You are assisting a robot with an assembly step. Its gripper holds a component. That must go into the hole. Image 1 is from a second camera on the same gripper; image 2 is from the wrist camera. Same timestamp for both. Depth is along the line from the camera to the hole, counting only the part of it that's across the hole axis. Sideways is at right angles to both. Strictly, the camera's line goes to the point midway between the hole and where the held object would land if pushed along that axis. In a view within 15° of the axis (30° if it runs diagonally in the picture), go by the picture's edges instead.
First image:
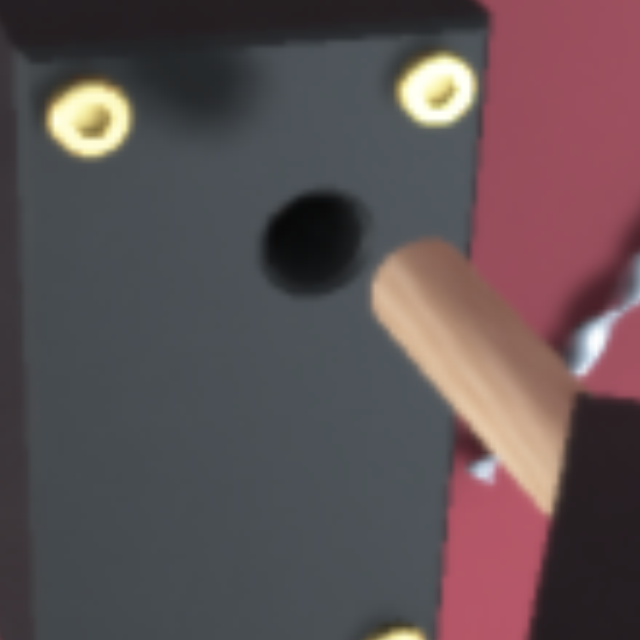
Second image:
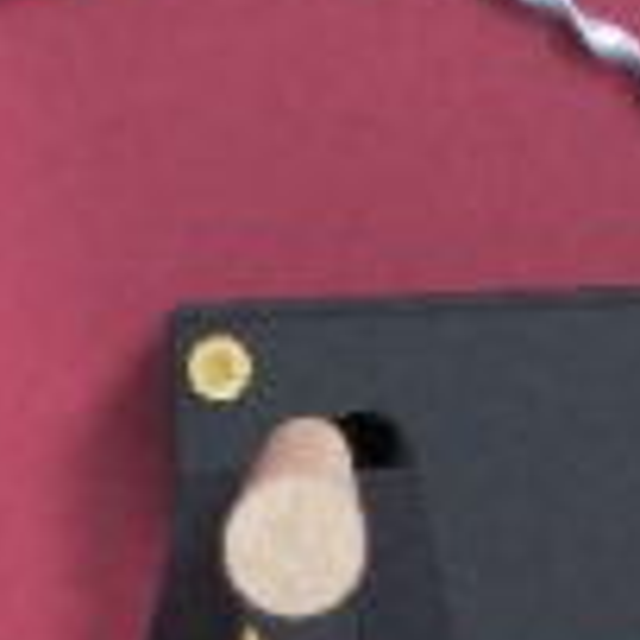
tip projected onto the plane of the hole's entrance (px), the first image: [341, 182]
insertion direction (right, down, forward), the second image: [0.00, -0.16, 0.99]
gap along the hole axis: 0.0192 m
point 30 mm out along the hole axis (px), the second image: [370, 496]
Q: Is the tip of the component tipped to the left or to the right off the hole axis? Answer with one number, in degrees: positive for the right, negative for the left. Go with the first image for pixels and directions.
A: -3.0
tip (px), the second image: [306, 462]
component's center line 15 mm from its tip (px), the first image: [500, 375]
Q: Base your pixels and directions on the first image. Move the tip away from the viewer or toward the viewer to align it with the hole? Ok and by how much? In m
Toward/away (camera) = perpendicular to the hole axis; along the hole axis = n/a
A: away, 0.0037 m
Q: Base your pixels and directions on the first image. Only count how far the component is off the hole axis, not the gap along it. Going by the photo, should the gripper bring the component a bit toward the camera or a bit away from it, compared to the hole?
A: A bit away from the camera, 3.7 mm.
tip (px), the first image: [419, 286]
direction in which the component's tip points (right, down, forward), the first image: [-0.46, -0.53, 0.71]
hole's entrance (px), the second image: [361, 456]
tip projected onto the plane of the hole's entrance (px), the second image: [305, 439]
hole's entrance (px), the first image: [317, 243]
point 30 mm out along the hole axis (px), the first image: [440, 417]
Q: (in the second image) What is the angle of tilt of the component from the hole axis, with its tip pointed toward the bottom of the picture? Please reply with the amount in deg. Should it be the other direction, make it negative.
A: 3.3
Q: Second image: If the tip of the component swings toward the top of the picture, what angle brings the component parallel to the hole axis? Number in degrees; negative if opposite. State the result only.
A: 3.3
